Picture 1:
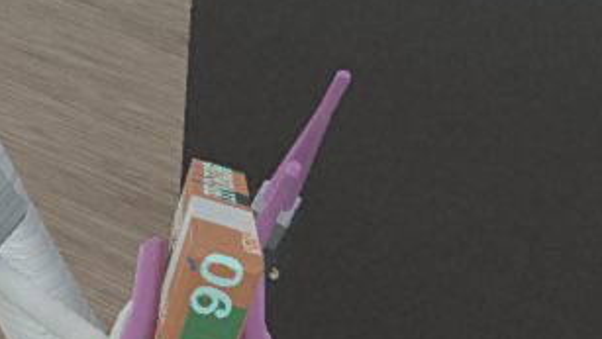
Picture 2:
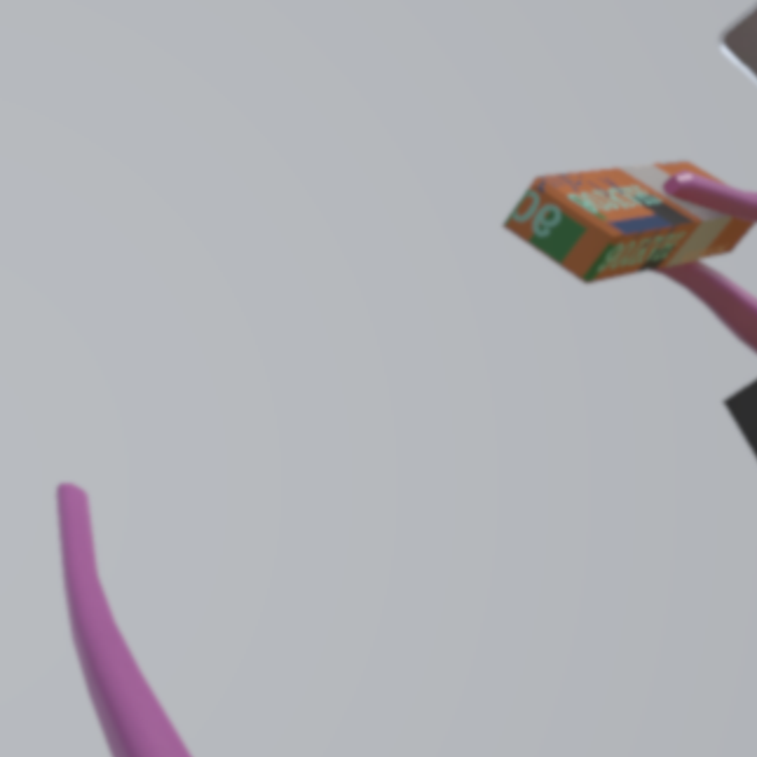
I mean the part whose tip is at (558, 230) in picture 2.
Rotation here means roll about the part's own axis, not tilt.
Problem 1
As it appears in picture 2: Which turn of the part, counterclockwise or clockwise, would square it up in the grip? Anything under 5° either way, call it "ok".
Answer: clockwise
